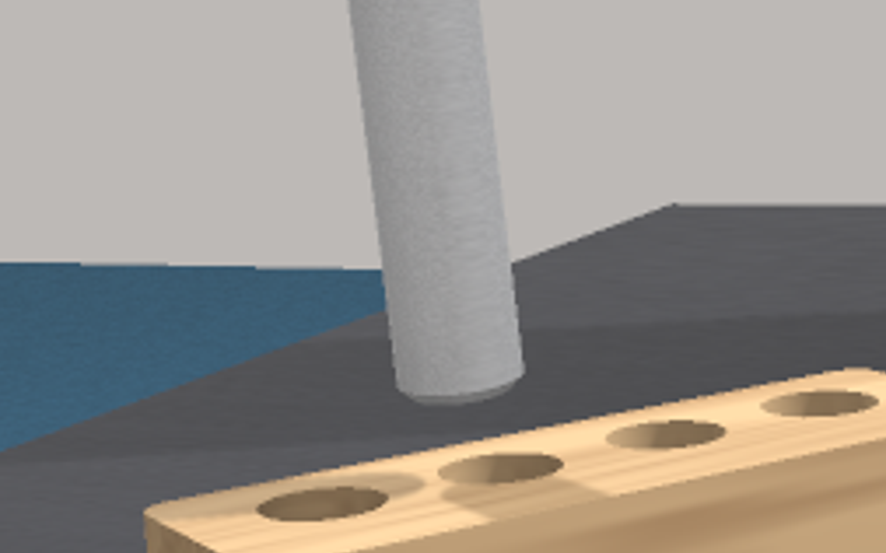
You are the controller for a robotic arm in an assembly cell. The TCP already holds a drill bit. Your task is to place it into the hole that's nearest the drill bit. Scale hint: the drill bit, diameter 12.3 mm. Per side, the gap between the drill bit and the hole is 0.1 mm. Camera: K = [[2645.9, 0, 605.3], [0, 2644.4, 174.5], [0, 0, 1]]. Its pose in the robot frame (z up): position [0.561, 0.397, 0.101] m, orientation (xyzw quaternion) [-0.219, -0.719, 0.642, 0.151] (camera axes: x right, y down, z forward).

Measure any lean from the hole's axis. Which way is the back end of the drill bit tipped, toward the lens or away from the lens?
Toward the lens

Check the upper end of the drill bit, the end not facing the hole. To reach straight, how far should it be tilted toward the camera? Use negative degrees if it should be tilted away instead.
-3°

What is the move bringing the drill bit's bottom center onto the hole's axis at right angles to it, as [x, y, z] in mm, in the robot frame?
[-4.5, -1.7, 0.0]

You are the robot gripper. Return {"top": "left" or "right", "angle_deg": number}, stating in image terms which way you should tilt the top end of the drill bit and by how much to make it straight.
{"top": "right", "angle_deg": 3}

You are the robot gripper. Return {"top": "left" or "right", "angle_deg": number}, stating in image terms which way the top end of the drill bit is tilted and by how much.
{"top": "left", "angle_deg": 3}

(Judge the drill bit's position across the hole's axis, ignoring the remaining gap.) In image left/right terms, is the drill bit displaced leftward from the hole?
Yes

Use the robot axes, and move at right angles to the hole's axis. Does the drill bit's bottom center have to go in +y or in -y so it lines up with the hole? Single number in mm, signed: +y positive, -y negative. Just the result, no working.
-1.7

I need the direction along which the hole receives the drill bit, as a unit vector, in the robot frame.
[0.00, 0.00, -1.00]

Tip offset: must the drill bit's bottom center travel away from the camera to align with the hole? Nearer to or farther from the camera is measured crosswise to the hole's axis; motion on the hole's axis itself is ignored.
yes

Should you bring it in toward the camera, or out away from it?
Out away from it

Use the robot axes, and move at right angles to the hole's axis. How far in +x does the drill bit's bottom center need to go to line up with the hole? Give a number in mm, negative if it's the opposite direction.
-4.5

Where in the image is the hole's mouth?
(500, 468)

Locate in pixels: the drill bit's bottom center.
(462, 390)

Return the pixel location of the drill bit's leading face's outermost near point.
(462, 403)

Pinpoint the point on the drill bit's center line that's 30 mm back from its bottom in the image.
(423, 84)

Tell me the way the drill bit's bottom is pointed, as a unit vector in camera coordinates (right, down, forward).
[0.11, 0.98, 0.18]

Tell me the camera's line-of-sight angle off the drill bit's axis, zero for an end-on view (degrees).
76 degrees

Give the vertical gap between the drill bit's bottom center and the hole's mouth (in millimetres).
8.8 mm

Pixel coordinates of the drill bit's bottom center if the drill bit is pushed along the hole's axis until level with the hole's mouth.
(468, 479)

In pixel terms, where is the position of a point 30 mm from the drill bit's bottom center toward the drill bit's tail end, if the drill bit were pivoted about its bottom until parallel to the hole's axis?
(439, 81)
